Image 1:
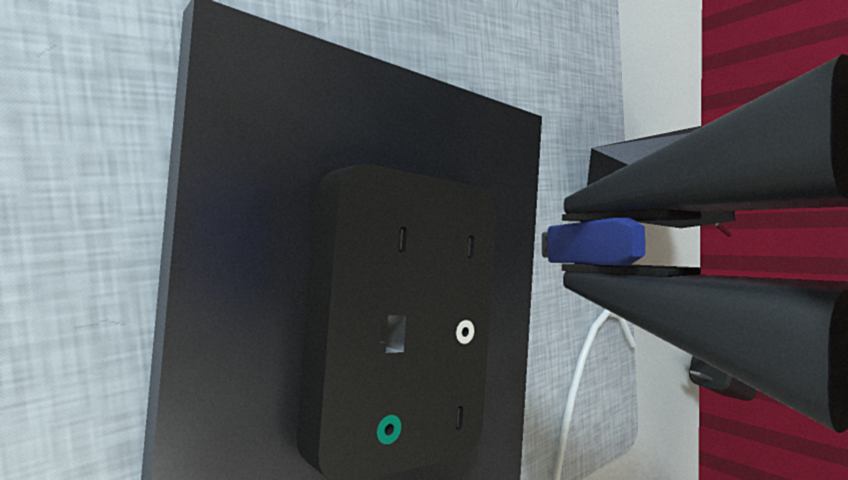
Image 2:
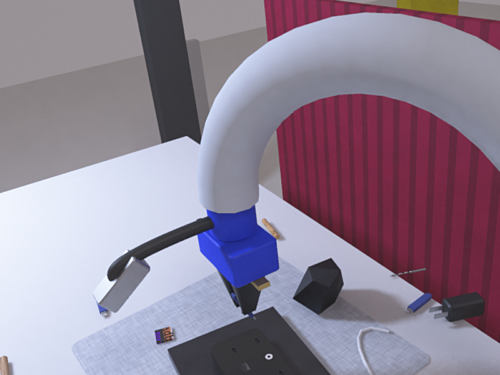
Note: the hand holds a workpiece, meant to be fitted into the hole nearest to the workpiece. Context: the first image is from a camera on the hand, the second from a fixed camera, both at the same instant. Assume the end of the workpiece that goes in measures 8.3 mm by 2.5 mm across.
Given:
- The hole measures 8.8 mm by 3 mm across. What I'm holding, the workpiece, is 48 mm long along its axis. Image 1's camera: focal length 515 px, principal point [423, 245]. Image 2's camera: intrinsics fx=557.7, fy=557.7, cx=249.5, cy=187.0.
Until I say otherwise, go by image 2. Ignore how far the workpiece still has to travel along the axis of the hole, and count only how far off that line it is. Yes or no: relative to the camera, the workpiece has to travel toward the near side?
Yes
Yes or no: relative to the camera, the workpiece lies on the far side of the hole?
Yes
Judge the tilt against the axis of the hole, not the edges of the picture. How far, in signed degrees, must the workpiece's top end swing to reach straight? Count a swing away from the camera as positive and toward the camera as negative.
+10°
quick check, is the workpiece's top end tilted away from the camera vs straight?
no
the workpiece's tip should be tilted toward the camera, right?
yes
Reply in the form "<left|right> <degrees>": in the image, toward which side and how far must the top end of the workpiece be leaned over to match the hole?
right 24
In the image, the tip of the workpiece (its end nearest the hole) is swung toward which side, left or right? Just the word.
right
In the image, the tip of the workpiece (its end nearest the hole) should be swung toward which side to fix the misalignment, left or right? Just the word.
left
